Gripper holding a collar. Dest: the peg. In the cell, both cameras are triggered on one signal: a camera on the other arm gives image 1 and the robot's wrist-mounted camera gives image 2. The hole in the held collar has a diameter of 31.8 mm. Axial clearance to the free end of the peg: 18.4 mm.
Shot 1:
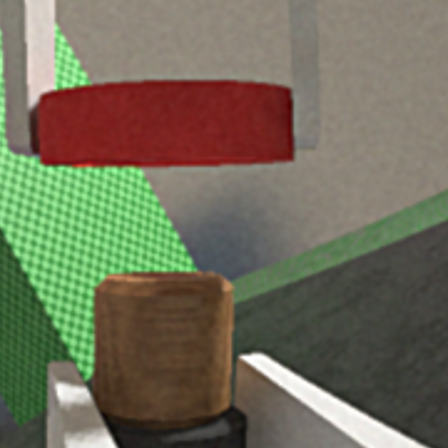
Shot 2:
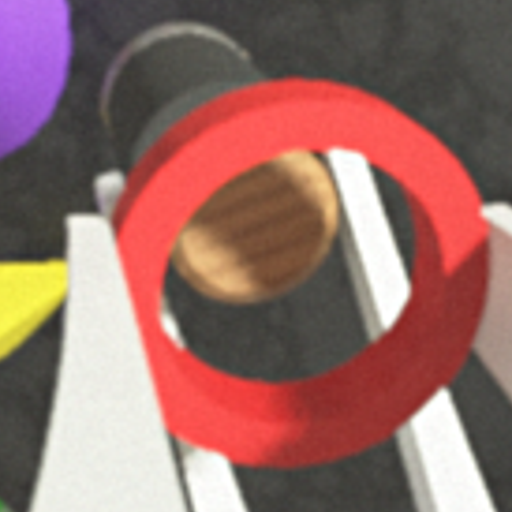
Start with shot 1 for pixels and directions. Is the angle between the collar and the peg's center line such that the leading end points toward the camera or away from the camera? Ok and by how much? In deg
0°

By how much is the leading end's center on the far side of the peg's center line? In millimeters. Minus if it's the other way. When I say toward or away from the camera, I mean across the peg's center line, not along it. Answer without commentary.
1.1
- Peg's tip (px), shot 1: (163, 275)
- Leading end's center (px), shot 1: (167, 164)
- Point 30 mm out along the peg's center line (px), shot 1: (161, 93)
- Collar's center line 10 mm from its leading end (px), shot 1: (166, 103)
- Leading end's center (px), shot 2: (285, 259)
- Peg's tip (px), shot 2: (253, 224)
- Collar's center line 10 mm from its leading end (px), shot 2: (302, 287)
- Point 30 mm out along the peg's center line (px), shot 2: (300, 302)
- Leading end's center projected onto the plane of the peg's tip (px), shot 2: (258, 216)
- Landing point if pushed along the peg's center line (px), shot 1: (167, 275)
